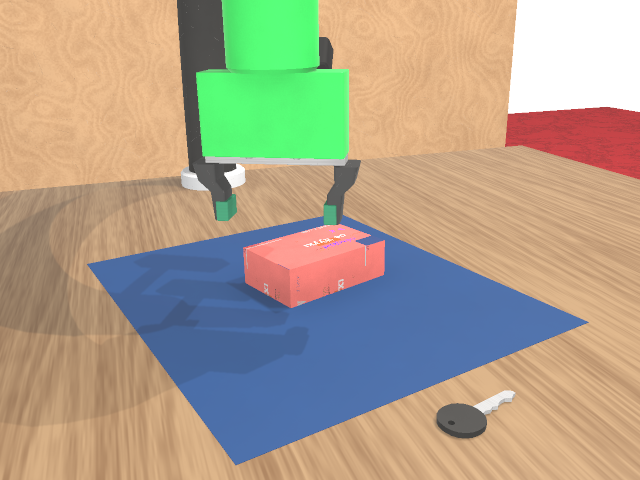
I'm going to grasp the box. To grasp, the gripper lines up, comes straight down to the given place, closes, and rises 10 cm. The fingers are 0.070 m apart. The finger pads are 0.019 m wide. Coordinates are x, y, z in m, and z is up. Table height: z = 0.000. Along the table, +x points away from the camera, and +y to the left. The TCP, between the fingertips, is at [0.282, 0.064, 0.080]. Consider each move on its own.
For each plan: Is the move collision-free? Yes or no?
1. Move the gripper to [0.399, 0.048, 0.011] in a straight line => No
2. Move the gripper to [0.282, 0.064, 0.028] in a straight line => Yes
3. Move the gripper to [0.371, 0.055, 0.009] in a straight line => No
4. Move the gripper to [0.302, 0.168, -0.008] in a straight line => No
